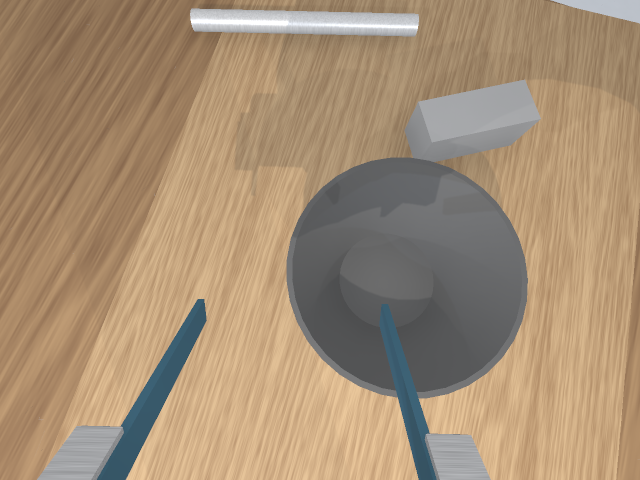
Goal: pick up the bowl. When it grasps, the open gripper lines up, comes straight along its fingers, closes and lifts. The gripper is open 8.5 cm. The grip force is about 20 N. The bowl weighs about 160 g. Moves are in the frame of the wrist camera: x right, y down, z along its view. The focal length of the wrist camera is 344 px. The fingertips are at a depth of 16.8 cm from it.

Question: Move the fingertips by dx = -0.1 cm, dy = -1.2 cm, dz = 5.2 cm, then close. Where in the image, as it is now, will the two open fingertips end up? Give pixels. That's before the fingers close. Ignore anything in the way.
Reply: (231, 274) and (364, 277)

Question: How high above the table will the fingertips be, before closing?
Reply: 5.1 cm

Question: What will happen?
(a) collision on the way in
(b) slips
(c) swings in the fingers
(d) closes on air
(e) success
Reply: c

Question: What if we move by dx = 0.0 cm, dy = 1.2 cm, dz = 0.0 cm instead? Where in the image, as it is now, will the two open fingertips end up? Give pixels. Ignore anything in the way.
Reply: (205, 334) and (380, 338)

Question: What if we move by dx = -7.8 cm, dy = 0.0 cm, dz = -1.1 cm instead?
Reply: (26, 314) and (214, 319)

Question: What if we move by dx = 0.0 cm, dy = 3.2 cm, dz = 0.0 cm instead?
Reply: (205, 374) and (380, 379)

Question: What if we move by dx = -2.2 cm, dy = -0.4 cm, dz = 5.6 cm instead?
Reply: (200, 285) and (331, 288)
